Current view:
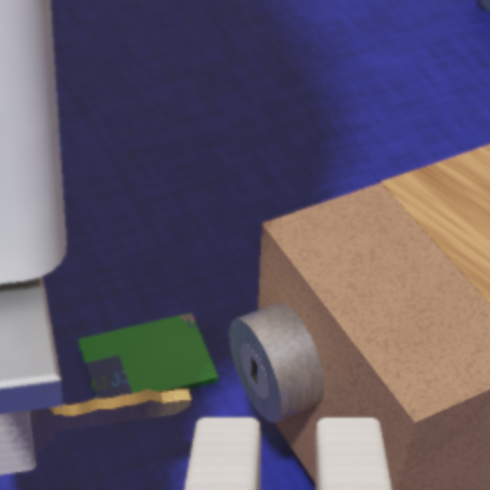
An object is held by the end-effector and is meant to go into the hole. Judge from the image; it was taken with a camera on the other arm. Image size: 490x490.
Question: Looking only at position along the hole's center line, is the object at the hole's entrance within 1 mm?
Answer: No
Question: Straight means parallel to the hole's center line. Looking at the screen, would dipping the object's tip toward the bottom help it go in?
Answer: No
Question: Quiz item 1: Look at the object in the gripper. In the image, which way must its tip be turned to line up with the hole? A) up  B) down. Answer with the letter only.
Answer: A
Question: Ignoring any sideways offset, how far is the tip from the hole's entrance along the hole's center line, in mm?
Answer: 15 mm
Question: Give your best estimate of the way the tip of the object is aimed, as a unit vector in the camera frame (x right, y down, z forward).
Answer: [0.96, -0.13, 0.25]
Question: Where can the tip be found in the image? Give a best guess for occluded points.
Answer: [189, 397]
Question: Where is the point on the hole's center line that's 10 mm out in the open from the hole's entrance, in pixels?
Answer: [212, 387]
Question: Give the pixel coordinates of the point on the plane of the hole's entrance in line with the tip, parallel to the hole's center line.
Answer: [254, 371]
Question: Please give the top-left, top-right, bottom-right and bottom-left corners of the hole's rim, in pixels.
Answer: [251, 356], [258, 365], [257, 385], [250, 376]
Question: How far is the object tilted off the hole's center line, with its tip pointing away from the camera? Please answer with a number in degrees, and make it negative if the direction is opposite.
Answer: -5.1
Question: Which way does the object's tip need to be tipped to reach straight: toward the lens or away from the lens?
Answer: Away from the lens, by 5.1°.
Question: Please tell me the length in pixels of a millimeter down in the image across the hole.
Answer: 4.7
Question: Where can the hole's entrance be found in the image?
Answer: [254, 371]
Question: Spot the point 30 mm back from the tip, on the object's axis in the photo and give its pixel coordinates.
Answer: [41, 418]
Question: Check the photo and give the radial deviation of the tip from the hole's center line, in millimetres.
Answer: 0 mm
